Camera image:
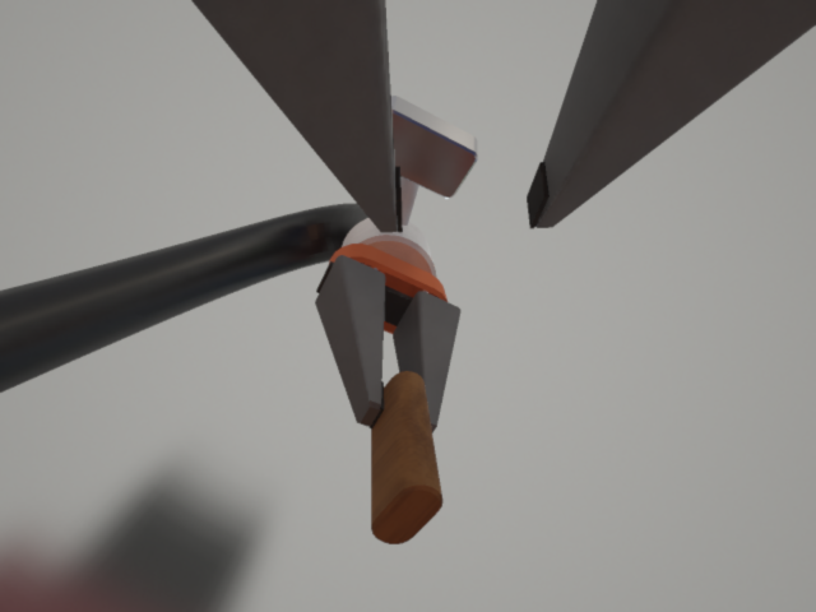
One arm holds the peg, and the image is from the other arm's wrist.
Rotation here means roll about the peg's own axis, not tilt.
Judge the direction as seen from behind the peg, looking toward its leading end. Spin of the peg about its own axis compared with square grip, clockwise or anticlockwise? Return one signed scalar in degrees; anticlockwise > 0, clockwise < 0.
7
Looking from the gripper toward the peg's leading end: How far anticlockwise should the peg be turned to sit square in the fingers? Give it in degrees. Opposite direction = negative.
-7
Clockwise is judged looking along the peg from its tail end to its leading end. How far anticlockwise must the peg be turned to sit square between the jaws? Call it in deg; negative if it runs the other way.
-7
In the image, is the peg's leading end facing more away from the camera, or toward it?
toward
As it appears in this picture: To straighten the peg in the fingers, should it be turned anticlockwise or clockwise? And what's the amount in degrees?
anticlockwise, 7°
